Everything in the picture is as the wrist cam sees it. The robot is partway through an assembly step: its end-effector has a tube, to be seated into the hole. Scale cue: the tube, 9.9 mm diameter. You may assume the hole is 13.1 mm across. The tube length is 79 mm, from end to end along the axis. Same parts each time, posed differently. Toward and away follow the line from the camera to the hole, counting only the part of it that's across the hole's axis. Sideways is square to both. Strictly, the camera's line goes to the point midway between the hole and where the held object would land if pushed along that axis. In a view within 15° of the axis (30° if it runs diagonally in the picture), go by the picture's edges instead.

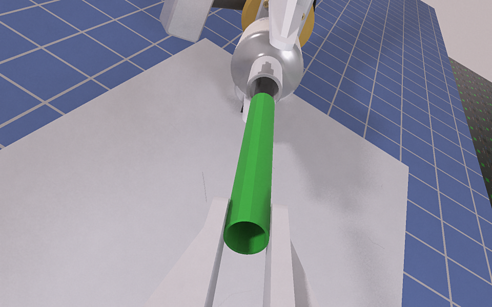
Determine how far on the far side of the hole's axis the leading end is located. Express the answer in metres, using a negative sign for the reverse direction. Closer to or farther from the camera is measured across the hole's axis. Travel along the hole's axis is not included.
0.0000

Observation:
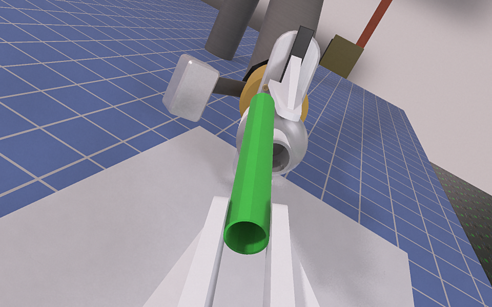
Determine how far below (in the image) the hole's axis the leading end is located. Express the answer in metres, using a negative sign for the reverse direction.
-0.0241

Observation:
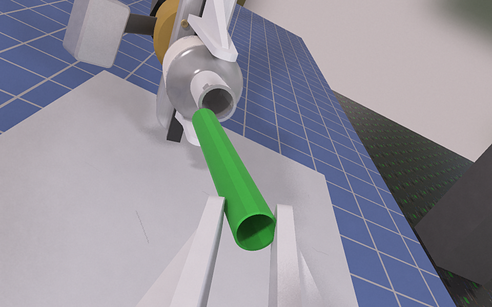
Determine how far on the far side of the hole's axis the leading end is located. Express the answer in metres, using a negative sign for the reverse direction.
0.0025

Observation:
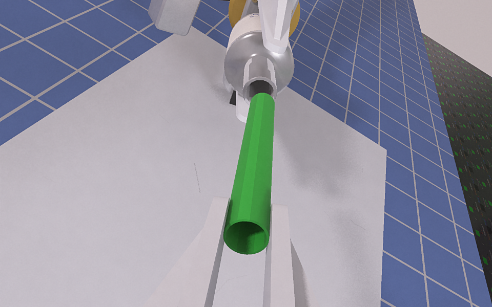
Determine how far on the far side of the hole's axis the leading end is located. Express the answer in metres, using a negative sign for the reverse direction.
-0.0052

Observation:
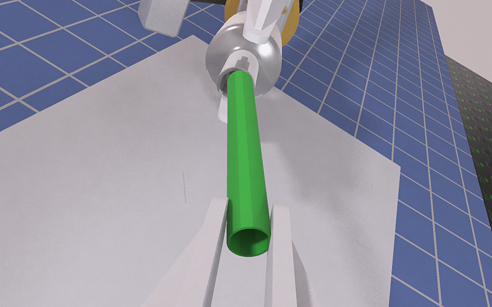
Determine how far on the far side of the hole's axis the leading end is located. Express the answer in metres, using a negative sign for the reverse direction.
-0.0052

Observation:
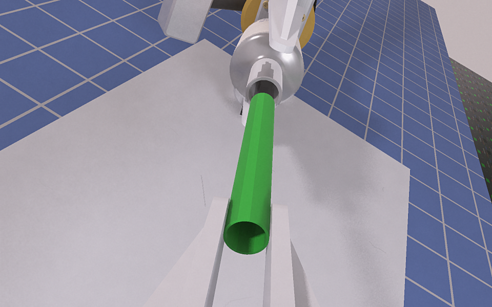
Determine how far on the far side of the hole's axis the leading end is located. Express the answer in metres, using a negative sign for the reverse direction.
0.0000

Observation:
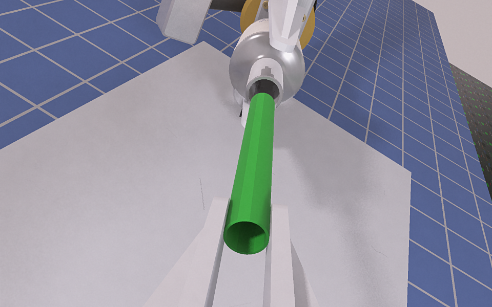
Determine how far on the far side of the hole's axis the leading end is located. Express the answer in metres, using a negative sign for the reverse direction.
0.0016

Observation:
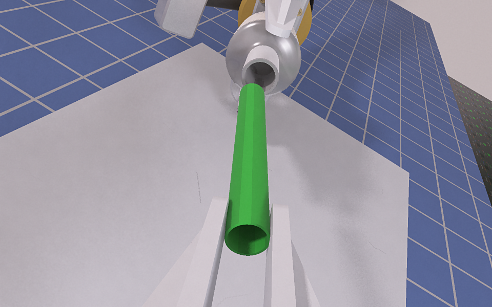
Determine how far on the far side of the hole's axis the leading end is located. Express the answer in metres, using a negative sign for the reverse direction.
0.0045
